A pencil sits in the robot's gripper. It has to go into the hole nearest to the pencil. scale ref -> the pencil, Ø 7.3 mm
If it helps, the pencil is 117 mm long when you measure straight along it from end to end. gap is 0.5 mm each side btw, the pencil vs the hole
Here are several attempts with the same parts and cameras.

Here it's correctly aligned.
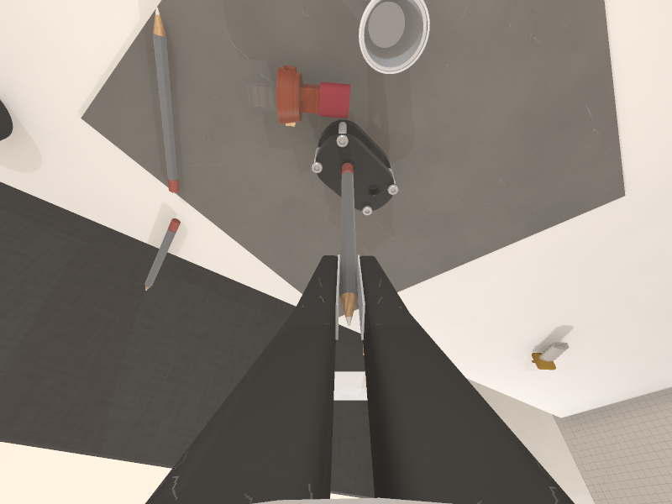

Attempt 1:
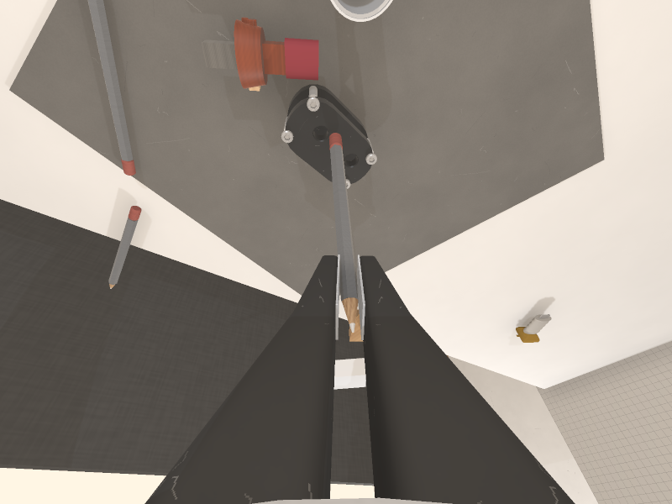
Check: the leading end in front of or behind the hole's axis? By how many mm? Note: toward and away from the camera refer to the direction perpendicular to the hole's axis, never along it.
2.1 mm behind

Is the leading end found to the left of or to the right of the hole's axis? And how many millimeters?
8.1 mm right

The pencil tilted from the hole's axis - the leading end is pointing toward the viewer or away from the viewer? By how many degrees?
11° toward

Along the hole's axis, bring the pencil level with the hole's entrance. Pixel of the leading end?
(335,135)

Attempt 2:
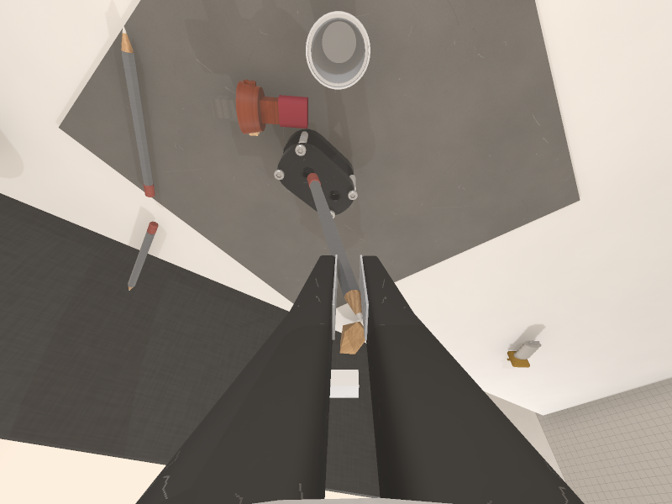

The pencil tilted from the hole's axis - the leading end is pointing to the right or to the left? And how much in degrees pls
12° left

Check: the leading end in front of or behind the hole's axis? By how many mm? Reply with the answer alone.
3.8 mm in front

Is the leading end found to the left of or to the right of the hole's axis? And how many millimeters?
3.4 mm right

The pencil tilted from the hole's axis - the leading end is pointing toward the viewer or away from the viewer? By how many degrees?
7° away

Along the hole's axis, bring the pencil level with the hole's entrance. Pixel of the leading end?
(313,169)

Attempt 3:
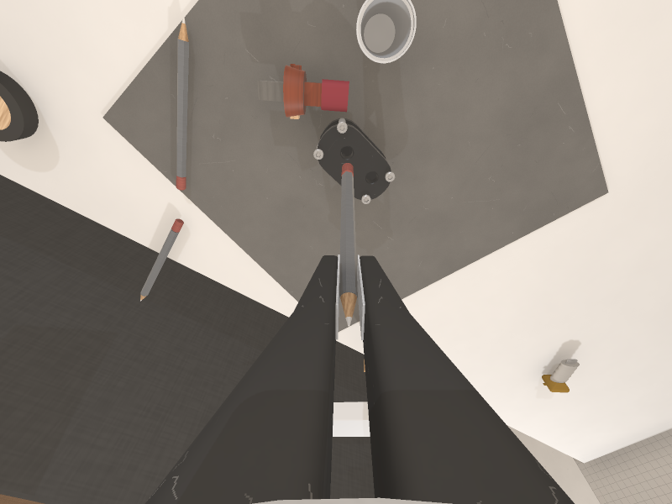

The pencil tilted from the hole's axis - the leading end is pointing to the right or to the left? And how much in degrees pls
1° right

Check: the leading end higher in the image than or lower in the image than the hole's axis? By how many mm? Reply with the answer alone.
4.0 mm lower

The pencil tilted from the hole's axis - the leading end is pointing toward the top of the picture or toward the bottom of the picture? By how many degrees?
11° up

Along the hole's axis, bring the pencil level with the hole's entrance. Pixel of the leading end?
(346,158)
